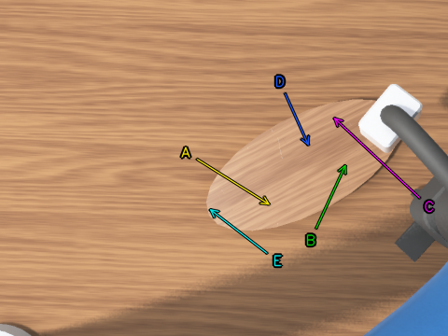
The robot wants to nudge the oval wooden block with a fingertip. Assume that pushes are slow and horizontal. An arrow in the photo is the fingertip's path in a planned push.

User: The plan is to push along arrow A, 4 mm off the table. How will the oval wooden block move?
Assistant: It slides, and turns counterclockwise by about 25° (seen from above).

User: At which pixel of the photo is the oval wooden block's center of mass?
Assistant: (303, 164)

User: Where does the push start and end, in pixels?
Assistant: From (197, 159) to (268, 204)
